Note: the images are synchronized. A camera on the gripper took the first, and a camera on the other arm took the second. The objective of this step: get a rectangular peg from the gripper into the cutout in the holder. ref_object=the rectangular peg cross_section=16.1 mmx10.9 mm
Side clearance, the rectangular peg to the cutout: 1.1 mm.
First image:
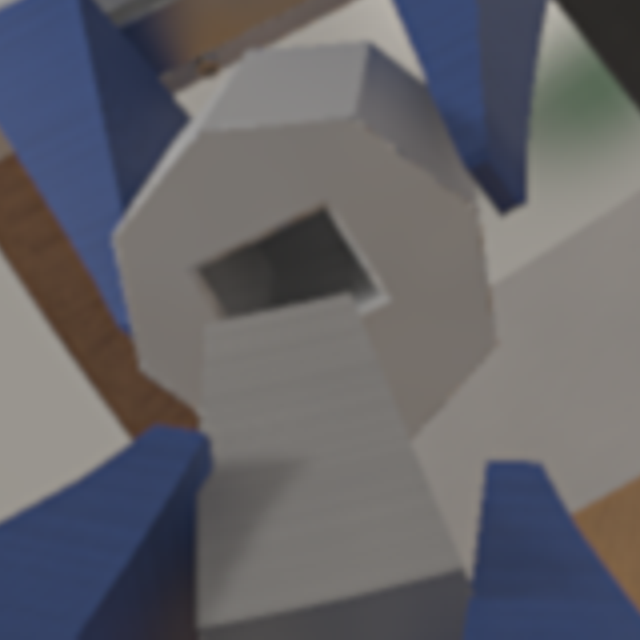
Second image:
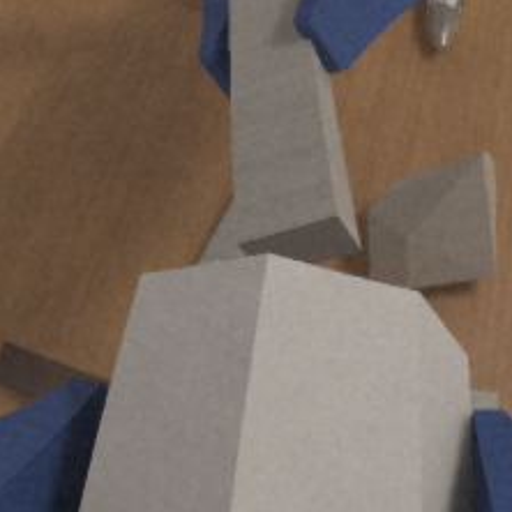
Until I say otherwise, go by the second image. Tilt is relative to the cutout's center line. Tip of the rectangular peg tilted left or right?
Right
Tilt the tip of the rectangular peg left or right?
Left
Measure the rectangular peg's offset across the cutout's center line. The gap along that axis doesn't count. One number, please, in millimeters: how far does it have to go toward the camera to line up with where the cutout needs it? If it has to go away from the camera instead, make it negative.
+1.8 mm
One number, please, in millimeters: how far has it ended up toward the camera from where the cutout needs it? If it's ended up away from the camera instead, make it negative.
-1.8 mm
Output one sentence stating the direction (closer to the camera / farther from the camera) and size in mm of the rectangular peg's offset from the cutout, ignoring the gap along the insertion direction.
The rectangular peg is 1.8 mm farther from the camera.
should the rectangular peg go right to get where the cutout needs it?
yes
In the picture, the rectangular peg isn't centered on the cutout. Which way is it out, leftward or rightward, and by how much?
Leftward, 1.1 mm
